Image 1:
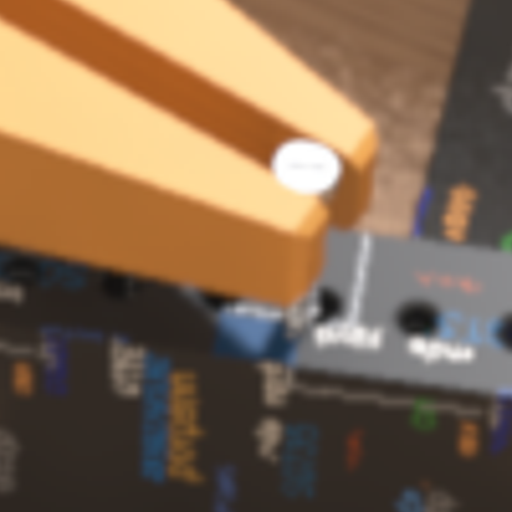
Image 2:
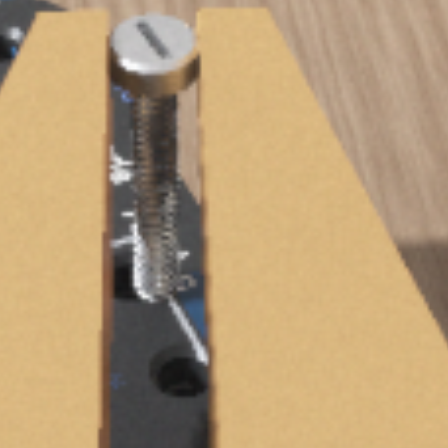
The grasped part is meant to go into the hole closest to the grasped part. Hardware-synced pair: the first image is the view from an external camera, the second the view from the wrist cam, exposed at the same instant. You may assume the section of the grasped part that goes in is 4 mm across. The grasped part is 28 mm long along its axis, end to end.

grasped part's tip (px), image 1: (297, 313)
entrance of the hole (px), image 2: (130, 276)
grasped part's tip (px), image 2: (157, 287)
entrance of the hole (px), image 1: (318, 306)
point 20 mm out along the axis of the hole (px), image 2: (125, 103)
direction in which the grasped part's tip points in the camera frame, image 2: [0.04, 0.82, 0.57]
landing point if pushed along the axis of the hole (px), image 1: (297, 313)

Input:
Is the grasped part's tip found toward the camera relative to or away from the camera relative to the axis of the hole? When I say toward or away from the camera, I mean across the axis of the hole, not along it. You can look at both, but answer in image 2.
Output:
toward
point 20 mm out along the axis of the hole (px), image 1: (325, 201)
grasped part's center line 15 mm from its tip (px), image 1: (302, 235)

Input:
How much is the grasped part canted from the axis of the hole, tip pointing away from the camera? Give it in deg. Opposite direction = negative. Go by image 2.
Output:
0
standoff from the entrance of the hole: 0 mm
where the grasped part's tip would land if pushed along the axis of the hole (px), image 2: (157, 288)

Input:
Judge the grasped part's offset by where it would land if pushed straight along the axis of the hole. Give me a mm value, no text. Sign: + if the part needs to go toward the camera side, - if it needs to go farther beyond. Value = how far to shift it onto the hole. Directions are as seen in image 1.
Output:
-1

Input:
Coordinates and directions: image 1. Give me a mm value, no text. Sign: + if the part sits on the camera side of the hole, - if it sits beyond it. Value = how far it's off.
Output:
1
